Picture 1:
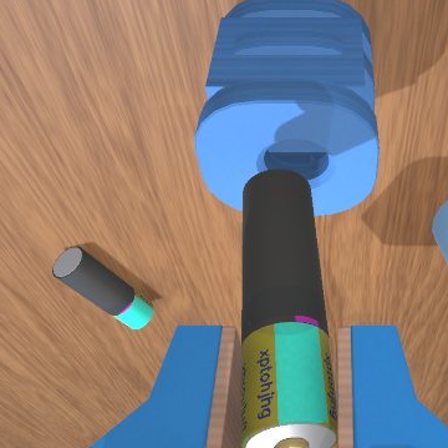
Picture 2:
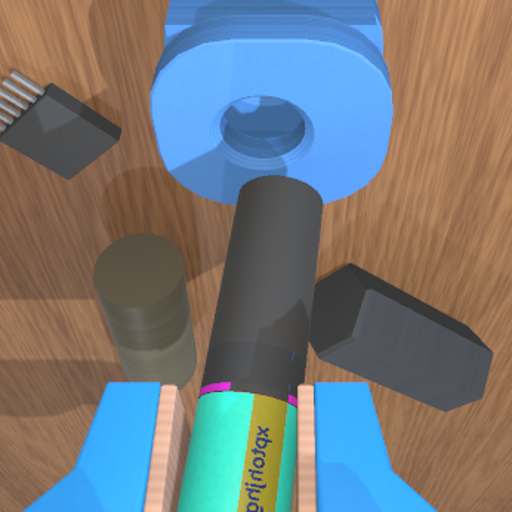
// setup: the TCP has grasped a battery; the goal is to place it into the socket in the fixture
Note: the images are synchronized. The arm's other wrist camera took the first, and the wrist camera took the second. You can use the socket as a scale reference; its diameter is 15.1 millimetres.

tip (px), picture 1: (277, 192)
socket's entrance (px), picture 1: (296, 166)
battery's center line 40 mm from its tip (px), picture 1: (287, 376)
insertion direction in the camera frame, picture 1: [0.00, -0.75, 0.66]
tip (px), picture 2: (281, 198)
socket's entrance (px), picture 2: (262, 135)
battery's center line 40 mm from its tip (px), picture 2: (243, 447)
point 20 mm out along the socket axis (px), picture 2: (258, 226)
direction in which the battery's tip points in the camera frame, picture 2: [0.12, -0.81, 0.57]
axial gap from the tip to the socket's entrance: 1.09 cm
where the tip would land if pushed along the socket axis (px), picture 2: (281, 152)
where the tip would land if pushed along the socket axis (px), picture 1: (280, 153)
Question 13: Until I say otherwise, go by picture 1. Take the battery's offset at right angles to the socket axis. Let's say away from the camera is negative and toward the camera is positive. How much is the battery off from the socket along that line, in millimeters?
+3.9 mm
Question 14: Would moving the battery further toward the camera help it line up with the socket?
No
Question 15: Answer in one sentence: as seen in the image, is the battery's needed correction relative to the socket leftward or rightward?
Its needed correction is rightward.
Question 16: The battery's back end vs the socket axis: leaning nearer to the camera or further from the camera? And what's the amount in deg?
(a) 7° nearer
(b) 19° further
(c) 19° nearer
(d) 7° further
a
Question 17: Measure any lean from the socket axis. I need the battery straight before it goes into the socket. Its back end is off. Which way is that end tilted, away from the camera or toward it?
Toward the camera.
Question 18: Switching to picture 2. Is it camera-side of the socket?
No.
